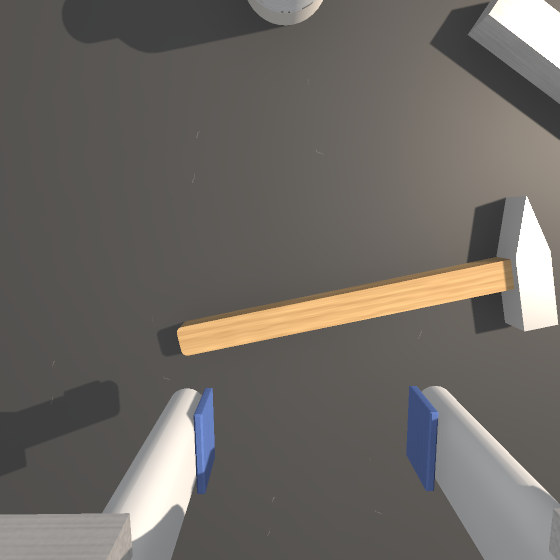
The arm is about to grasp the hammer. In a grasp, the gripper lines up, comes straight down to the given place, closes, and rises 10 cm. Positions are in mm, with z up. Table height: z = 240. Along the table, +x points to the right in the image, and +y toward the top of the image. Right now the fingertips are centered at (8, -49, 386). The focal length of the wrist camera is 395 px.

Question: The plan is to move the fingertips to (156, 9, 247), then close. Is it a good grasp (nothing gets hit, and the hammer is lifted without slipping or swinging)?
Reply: Yes.

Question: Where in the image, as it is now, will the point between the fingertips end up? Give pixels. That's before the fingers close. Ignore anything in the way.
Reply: (522, 228)

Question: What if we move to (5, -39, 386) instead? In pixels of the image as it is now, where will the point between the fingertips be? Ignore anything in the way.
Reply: (303, 392)

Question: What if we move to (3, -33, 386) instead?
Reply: (298, 374)

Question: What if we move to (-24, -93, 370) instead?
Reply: (223, 509)

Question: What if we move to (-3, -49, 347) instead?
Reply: (277, 374)

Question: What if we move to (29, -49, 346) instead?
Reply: (353, 373)

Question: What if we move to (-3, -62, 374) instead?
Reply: (278, 438)

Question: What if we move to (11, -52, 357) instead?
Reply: (313, 392)

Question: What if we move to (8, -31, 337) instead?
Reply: (301, 325)
